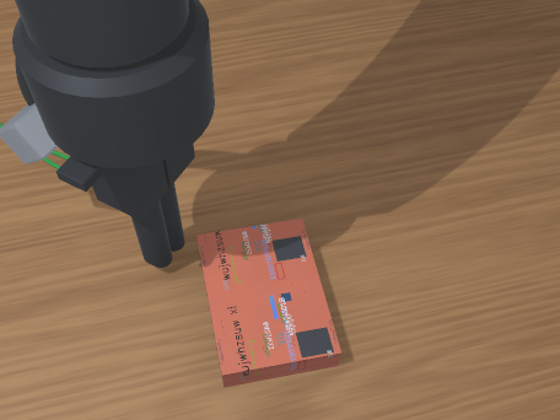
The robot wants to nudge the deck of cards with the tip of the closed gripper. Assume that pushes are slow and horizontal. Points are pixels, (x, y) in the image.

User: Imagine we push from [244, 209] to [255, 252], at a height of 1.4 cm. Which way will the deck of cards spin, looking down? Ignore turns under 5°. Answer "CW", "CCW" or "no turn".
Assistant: no turn

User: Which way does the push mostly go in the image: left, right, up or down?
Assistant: down
